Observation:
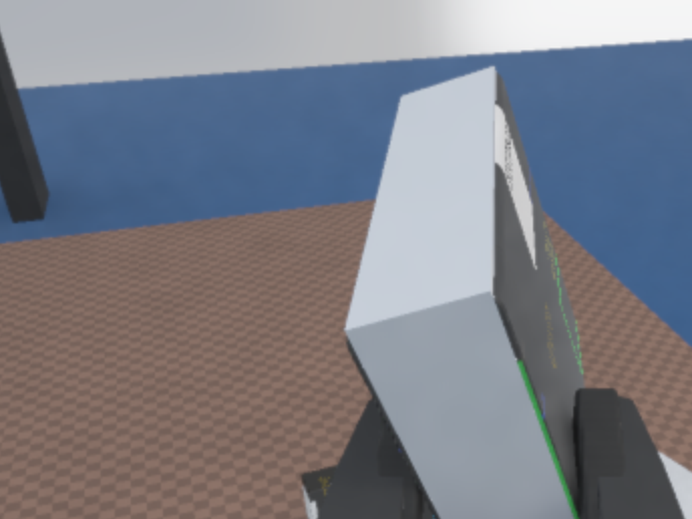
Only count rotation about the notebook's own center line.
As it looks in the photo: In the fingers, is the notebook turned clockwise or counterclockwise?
counterclockwise
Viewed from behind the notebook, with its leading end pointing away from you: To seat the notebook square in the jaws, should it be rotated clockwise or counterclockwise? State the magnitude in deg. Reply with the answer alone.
clockwise, 17°
